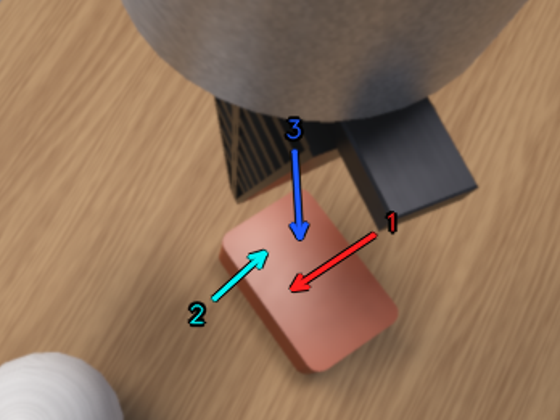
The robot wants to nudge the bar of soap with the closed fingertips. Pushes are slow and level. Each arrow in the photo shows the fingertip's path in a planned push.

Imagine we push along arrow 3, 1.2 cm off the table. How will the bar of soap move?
It slides along with almost no turn.
